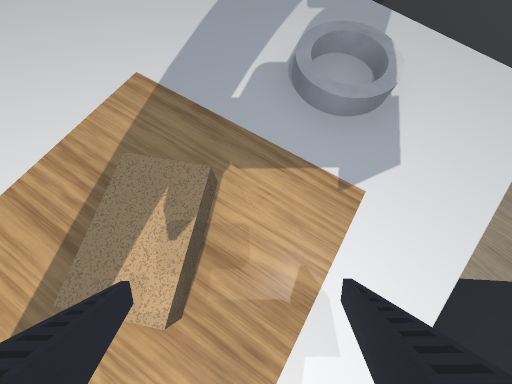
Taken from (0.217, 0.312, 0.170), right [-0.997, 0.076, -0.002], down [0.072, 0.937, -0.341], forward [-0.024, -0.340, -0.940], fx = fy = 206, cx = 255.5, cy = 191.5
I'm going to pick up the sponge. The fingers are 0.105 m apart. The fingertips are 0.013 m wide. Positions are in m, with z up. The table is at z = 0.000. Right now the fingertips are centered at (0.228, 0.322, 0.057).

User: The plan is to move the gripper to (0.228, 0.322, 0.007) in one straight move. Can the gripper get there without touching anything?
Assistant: No

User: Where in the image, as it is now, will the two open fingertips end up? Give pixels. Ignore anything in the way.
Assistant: (170, 284) and (315, 282)

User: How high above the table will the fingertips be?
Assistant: 0.007 m
